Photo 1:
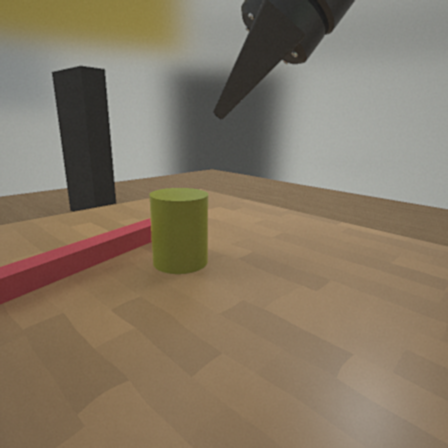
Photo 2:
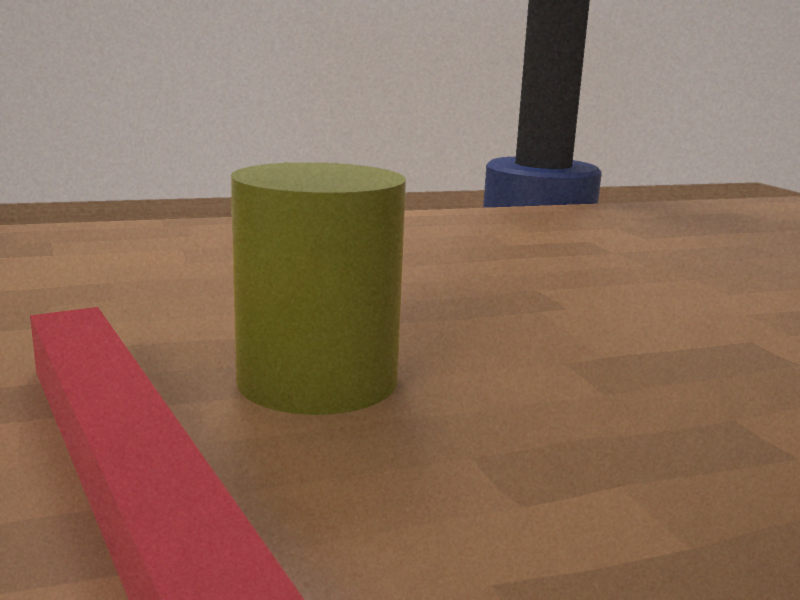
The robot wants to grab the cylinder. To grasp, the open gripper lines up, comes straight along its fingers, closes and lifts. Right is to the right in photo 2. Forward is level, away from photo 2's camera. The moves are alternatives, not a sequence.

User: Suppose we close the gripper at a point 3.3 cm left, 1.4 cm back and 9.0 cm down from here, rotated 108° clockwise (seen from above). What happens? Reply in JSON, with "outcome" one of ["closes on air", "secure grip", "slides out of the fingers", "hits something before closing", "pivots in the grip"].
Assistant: {"outcome": "secure grip"}

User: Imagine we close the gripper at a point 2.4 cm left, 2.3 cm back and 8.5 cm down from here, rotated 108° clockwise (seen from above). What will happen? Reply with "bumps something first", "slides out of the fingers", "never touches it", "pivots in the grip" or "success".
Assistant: success

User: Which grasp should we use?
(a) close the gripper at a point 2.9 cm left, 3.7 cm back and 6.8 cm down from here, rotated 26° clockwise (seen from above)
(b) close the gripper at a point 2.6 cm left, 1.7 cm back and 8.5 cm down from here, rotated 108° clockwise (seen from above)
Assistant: (b)

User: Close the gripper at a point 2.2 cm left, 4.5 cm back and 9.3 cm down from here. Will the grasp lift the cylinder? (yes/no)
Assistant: yes
